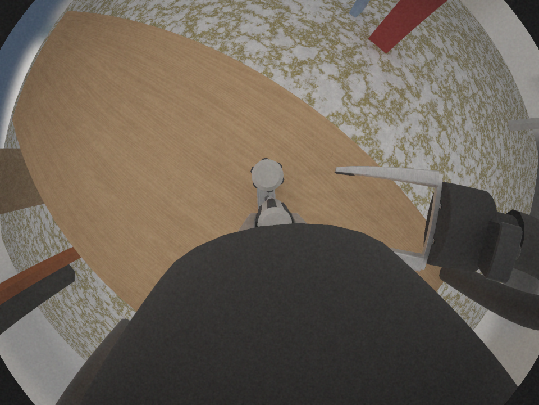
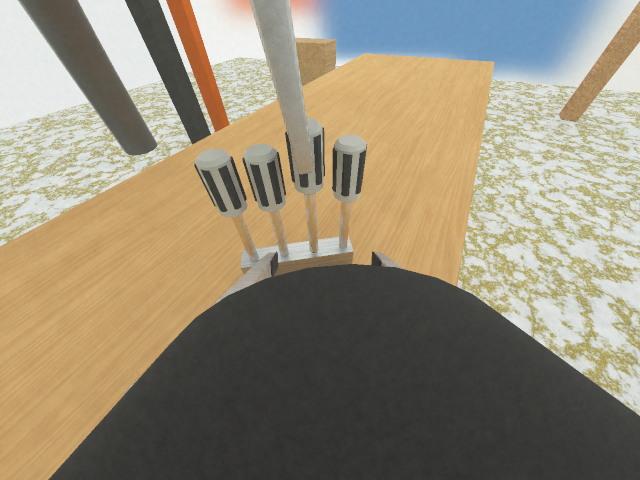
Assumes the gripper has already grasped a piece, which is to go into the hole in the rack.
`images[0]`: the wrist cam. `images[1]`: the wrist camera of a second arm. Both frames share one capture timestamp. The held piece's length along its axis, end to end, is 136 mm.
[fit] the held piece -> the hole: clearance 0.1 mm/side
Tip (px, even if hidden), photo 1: (270, 199)
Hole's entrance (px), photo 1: (267, 198)
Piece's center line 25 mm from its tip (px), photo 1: (271, 201)
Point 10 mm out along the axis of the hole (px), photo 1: (267, 199)
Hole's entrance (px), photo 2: (314, 249)
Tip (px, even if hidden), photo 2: (314, 249)
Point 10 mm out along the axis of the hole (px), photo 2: (313, 244)
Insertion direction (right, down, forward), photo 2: [0.03, 0.66, 0.75]
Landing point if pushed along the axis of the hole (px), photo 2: (314, 252)
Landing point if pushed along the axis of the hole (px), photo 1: (270, 198)
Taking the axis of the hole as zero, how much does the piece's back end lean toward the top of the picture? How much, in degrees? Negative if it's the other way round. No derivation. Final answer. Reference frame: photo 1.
0
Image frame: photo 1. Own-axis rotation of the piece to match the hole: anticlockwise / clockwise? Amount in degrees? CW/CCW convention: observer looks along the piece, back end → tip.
Unclear from this view: somewhere between 7 deg clockwise and 27 deg anticlockwise. I'd look again from closer, or from another side.
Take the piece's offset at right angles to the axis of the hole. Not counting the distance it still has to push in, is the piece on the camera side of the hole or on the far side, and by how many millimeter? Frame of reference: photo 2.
On the camera side, 3.9 mm.
